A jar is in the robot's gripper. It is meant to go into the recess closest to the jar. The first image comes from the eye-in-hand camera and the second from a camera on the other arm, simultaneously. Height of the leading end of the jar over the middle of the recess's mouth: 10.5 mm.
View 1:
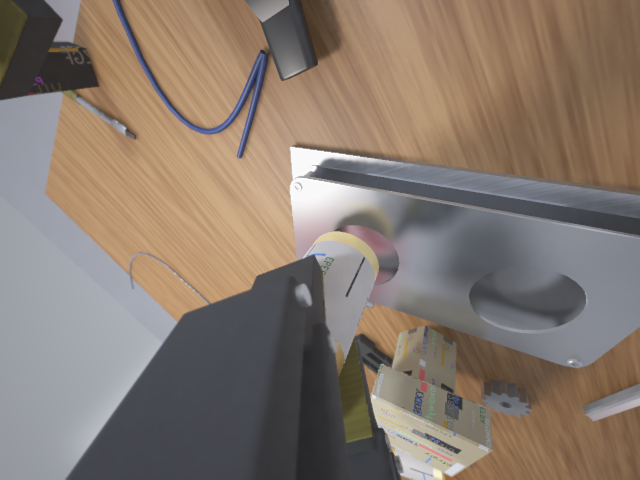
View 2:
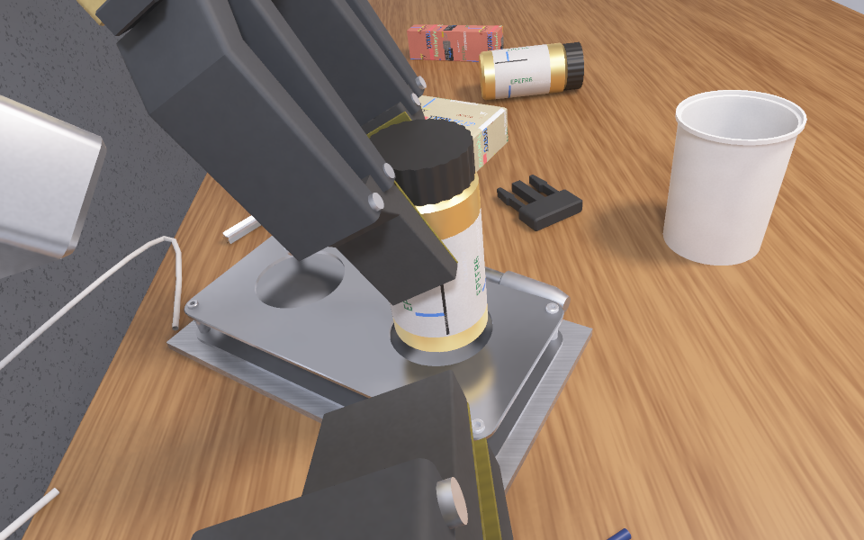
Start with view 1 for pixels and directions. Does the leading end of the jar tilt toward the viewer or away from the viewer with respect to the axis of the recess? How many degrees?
0 deg
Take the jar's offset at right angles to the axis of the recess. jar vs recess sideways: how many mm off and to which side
6.7 mm, left
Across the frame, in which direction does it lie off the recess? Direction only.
left
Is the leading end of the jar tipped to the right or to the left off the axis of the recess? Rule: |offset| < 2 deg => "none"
none
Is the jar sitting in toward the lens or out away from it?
in
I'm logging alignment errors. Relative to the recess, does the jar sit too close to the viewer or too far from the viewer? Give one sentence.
It sits too close to the viewer.
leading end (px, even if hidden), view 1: [345, 258]
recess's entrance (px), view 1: [360, 257]
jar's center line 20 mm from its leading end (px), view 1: [330, 285]
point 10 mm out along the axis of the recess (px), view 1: [354, 269]
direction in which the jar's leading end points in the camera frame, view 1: [0.41, -0.56, 0.72]
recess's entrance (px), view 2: [440, 326]
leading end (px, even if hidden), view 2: [441, 321]
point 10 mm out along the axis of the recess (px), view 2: [438, 308]
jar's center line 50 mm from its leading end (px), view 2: [426, 211]
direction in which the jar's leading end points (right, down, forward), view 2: [0.11, 0.78, 0.62]
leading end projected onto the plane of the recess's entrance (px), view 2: [443, 340]
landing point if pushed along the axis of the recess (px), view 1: [352, 246]
